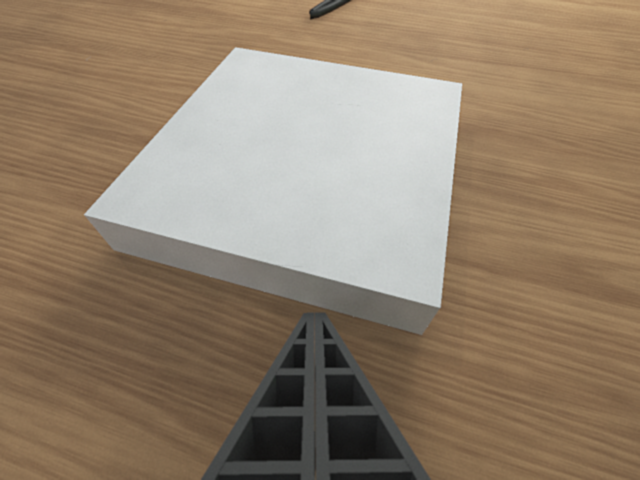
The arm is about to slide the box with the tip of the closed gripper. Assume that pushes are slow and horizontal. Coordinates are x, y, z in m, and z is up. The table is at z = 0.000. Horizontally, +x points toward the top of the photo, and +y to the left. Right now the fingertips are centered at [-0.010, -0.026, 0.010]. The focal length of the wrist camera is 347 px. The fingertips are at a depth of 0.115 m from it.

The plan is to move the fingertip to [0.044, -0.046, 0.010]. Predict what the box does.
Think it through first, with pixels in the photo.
The push goes from [314, 334] to [362, 210].
In the photo, it goes mostly up.
The center of mass is at [306, 157].
The push's line passes right of the center of mass.
Pushing up, right of the center of mass, turns it counterclockwise.
Answer: It slides, and turns counterclockwise by about 20° (seen from above).

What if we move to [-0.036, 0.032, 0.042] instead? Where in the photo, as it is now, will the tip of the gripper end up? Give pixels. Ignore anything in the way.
[37, 399]
